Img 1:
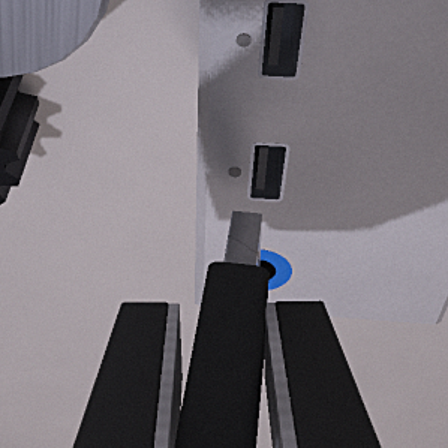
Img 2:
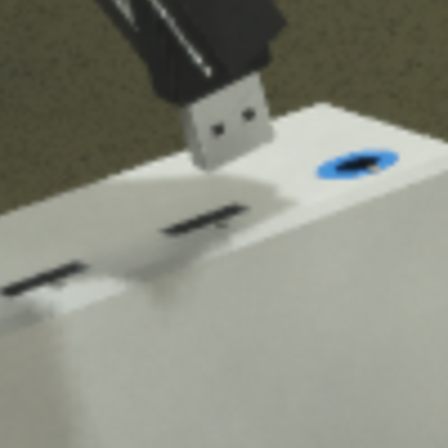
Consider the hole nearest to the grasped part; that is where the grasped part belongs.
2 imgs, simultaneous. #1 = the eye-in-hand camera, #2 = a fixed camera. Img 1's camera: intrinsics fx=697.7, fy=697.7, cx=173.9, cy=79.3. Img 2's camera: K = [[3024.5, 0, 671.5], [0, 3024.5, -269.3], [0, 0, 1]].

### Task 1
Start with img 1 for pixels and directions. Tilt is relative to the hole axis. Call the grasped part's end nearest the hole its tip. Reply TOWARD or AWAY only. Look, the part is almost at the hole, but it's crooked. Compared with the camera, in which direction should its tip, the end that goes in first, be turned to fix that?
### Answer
TOWARD
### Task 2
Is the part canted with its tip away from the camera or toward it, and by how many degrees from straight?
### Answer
Tip away from the camera, 7°
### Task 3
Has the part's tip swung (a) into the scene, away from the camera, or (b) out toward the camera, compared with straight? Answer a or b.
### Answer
a
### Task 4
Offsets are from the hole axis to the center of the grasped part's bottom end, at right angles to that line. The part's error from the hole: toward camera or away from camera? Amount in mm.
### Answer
Away from camera, 5.2 mm.
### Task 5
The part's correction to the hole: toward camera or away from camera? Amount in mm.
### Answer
Toward camera, 5.2 mm.
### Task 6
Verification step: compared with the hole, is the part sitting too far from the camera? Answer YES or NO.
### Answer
YES
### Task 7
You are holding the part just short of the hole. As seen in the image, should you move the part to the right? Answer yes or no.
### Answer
Yes
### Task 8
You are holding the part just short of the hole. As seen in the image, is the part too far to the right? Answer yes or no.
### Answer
No
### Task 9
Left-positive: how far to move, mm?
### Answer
-3.3 mm
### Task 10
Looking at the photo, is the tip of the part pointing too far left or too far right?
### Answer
It's pointing too far right.
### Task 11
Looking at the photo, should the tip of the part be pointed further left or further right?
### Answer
It should be pointed further left.
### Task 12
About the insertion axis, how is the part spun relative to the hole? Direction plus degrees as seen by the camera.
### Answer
CCW 3°
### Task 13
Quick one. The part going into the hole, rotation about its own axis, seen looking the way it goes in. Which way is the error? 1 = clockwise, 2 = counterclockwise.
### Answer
2
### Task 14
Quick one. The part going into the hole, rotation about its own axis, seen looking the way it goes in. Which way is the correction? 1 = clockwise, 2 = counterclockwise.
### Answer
1
